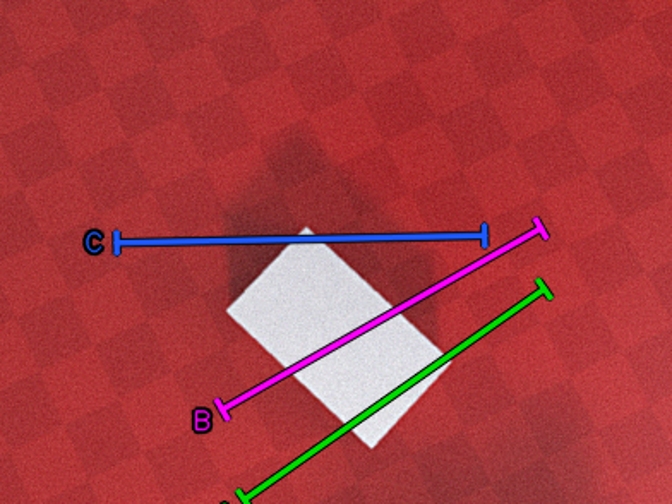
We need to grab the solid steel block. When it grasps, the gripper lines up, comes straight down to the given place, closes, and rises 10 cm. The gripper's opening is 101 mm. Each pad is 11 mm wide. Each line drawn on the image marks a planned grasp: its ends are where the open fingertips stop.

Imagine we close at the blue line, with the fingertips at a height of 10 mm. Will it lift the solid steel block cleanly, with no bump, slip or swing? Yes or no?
No
